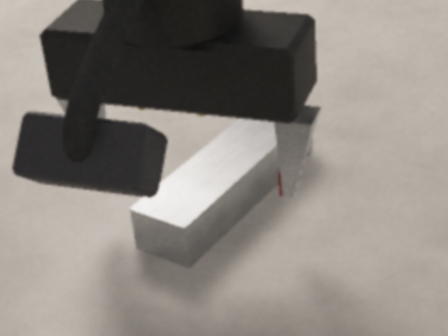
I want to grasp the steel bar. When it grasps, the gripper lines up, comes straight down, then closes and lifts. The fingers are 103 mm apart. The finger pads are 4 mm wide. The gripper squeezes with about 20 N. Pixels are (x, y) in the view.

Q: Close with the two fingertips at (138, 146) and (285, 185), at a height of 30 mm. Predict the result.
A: The fingers miss it, and close on air.
